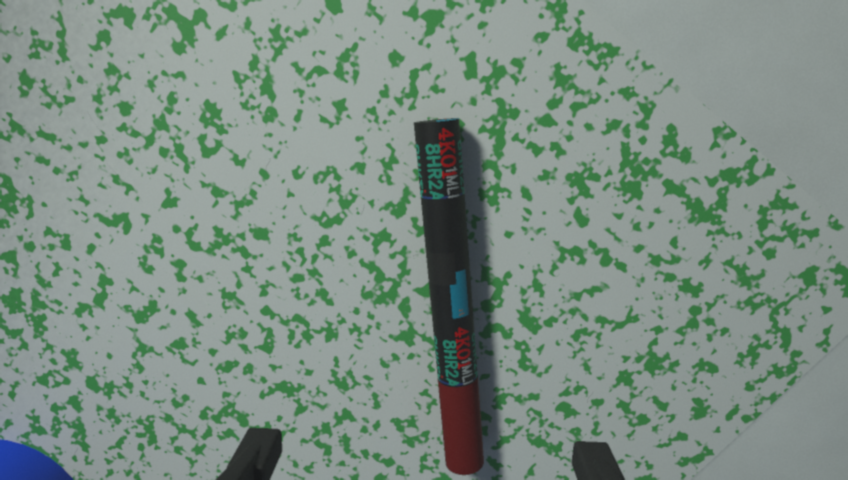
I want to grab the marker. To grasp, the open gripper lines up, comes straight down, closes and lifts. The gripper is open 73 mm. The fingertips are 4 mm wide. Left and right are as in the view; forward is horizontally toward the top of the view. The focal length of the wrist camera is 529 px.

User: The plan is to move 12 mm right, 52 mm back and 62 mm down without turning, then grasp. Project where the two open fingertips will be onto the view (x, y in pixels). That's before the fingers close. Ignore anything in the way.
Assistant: (366, 454) and (553, 461)

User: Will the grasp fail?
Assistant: Yes
